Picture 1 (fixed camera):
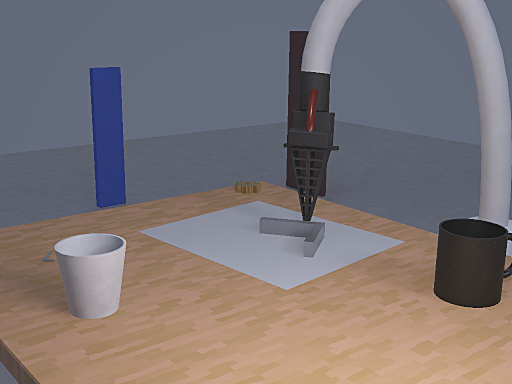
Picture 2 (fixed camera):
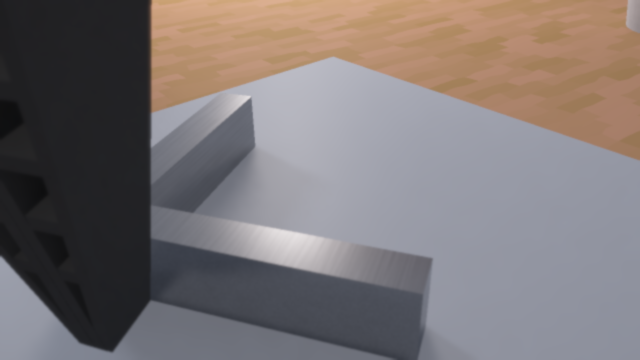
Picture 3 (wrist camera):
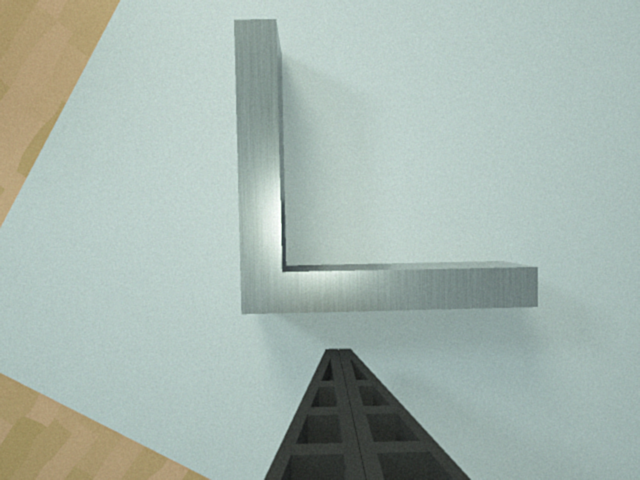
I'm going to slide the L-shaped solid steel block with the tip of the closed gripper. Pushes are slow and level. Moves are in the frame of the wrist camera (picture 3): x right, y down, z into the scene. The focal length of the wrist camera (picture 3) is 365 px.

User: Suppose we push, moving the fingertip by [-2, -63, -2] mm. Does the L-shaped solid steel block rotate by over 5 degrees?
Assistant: No

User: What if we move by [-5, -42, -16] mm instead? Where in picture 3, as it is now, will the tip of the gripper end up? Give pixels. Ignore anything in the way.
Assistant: [325, 261]

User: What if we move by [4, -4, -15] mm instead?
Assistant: [352, 373]
